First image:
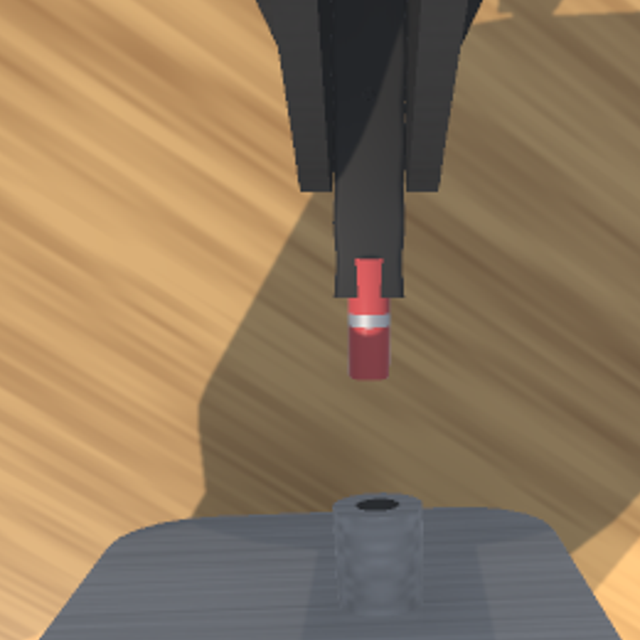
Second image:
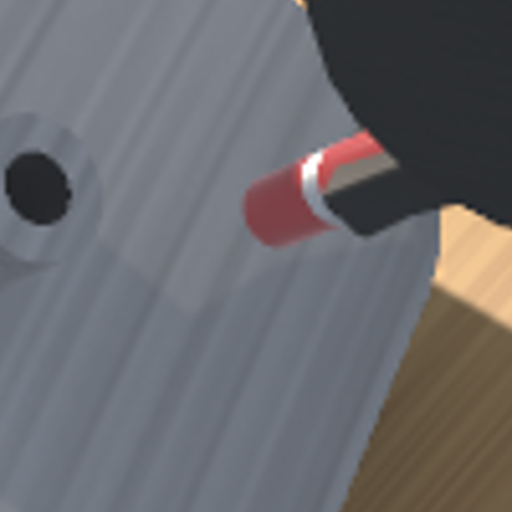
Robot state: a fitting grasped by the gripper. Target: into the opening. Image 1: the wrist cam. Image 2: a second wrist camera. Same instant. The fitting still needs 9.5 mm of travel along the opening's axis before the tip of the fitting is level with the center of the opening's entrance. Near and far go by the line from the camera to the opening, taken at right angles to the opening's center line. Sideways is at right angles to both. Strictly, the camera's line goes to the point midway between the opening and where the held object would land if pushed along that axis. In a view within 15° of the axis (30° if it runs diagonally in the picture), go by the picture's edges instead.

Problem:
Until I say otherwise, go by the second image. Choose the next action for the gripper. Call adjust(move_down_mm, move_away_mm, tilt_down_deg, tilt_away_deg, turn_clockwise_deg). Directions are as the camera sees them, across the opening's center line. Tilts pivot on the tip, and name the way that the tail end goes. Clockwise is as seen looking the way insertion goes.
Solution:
adjust(-5.7, -3.8, 1, 3, 0)
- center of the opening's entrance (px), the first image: (377, 504)
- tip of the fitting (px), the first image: (369, 376)
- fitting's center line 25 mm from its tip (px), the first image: (369, 38)
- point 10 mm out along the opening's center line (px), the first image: (373, 384)
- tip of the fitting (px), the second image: (272, 213)
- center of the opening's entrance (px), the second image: (37, 188)
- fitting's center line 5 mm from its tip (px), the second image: (343, 183)
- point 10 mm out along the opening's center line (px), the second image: (170, 121)
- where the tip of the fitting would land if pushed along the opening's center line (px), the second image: (143, 267)
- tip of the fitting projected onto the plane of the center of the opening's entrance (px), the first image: (373, 484)
